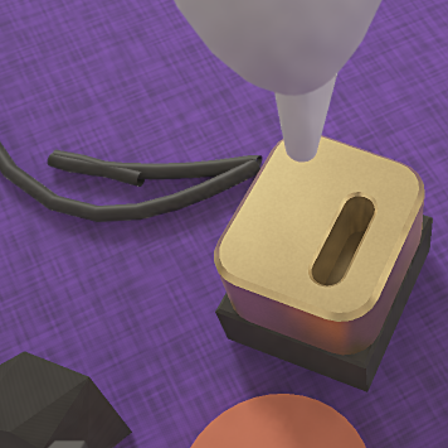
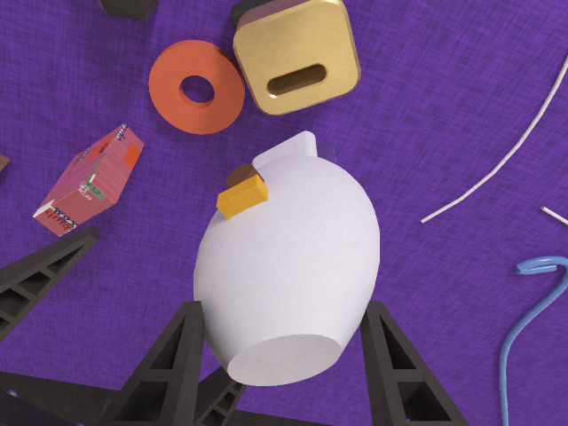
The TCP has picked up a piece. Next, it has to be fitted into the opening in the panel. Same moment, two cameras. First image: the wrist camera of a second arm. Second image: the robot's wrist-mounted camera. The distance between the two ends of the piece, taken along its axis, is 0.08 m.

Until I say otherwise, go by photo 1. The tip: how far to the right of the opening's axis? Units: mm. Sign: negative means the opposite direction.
-3.3

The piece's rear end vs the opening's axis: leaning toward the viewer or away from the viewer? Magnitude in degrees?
0.0 degrees

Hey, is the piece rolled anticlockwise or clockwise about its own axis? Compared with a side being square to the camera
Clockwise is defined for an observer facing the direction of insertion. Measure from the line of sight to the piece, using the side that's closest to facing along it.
clockwise

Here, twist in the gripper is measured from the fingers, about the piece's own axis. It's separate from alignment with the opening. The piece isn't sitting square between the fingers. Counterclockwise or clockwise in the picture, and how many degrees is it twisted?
Counterclockwise, 31.4°

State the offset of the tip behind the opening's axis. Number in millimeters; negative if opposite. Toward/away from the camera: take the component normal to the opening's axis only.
-5.2

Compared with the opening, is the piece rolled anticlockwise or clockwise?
anticlockwise

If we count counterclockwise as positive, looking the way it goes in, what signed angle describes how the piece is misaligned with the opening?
12.6°
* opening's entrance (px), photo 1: (343, 237)
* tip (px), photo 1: (313, 110)
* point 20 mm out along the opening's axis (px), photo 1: (339, 192)
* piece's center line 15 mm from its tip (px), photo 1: (305, 50)
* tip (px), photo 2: (282, 149)
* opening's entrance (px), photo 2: (296, 81)
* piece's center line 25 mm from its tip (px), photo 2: (282, 193)
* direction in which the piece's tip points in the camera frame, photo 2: [0.00, -0.64, 0.77]
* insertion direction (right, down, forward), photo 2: [0.00, -0.64, 0.77]
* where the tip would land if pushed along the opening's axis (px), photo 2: (282, 84)
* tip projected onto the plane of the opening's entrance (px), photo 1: (332, 257)
